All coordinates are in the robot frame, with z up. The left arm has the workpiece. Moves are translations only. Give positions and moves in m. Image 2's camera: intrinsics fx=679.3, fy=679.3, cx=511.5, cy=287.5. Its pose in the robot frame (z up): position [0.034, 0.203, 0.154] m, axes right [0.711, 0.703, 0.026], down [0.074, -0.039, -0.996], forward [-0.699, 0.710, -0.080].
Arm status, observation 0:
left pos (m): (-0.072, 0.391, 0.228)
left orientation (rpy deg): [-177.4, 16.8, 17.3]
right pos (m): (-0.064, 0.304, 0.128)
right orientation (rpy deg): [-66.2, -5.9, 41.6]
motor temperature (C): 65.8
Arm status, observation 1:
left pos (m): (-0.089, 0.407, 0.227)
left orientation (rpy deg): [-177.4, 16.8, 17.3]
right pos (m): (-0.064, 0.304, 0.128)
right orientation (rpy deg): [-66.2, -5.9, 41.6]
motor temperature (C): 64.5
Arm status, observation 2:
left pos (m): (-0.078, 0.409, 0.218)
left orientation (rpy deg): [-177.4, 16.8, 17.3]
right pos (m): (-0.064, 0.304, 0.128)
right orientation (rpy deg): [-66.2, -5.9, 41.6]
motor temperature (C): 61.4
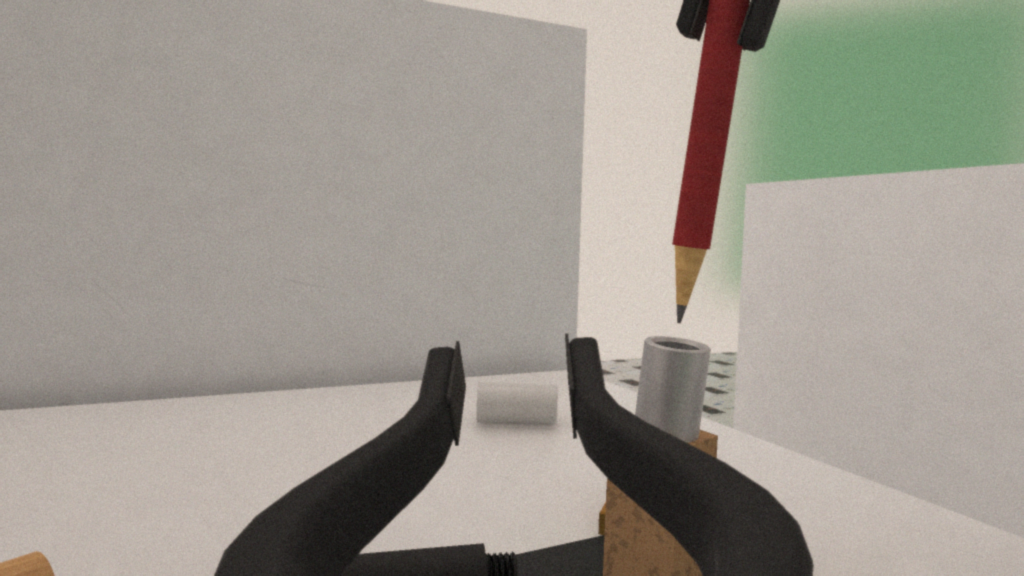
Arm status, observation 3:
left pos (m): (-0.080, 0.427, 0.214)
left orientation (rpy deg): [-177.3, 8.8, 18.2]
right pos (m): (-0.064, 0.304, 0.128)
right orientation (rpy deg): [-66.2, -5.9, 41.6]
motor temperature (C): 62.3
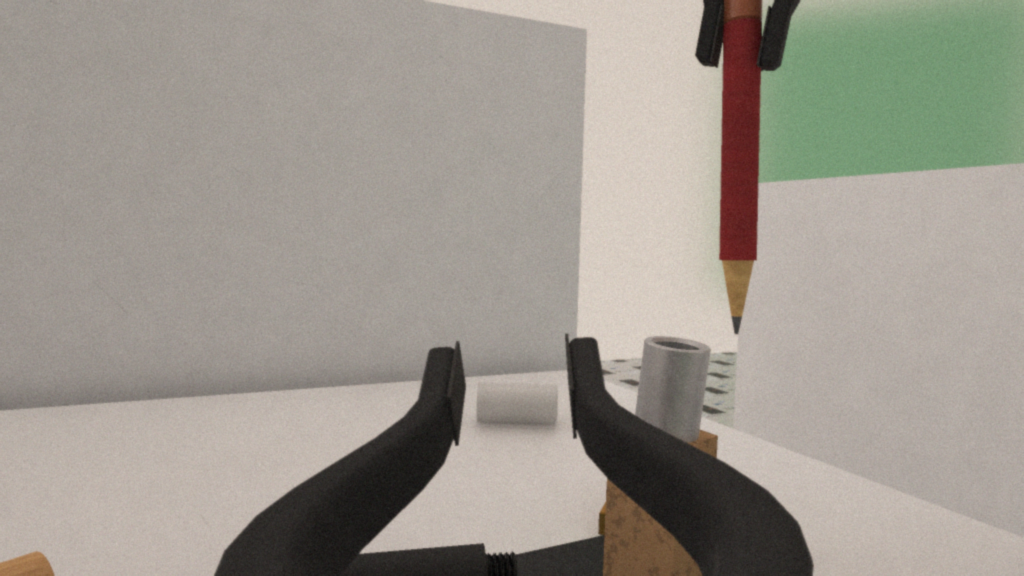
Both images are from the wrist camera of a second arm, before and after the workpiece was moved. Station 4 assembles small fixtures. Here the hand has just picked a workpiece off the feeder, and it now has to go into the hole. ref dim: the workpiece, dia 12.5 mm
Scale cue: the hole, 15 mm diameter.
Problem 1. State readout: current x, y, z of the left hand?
(-0.080, 0.427, 0.214)
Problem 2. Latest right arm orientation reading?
[-66.2, -5.9, 41.6]
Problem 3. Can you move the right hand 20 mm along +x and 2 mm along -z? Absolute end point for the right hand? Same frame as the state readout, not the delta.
(-0.044, 0.304, 0.126)
